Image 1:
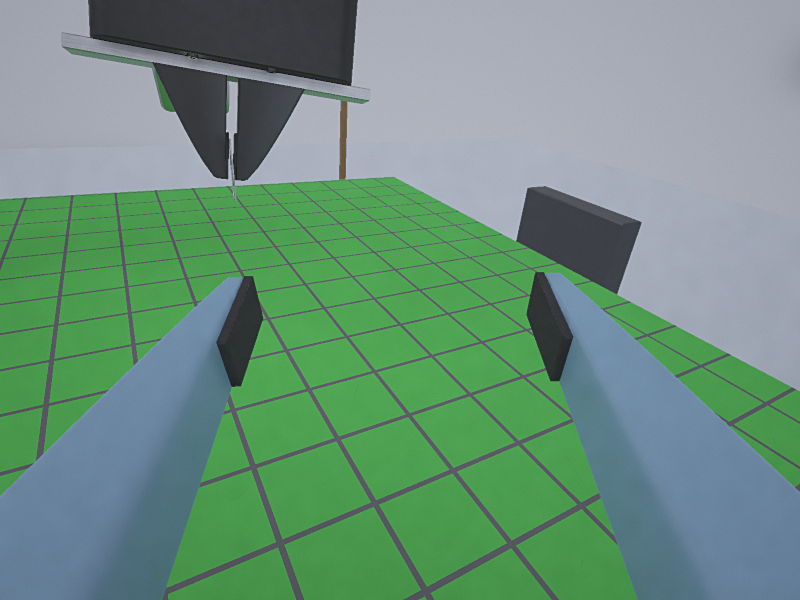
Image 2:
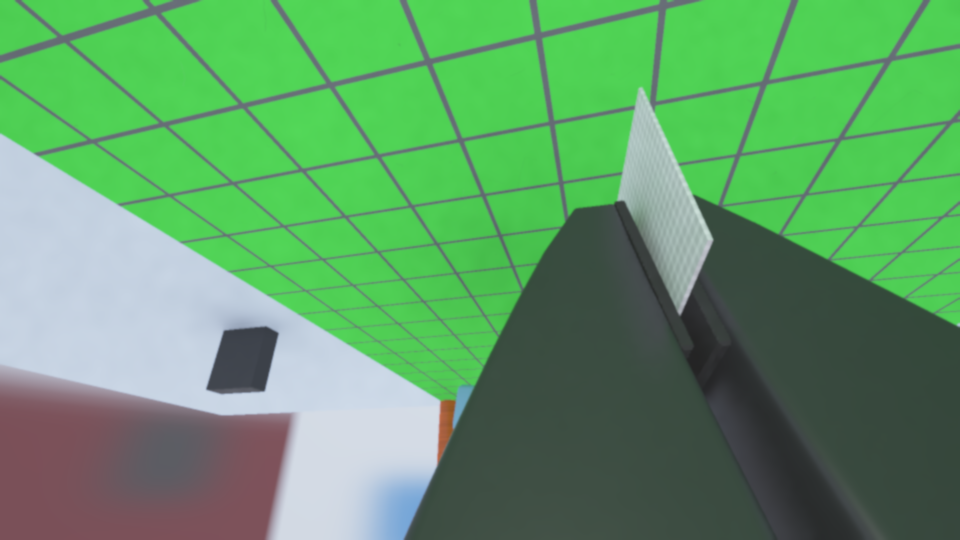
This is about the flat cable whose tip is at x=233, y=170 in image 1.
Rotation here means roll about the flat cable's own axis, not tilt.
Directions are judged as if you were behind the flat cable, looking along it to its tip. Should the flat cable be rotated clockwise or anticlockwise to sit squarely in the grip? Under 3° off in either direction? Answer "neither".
anticlockwise
